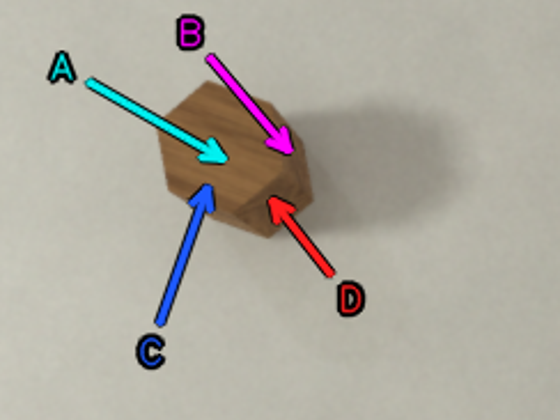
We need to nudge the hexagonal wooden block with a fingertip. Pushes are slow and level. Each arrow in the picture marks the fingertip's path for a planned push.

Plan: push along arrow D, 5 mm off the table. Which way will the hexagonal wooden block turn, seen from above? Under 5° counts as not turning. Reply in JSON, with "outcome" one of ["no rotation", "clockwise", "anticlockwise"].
{"outcome": "no rotation"}
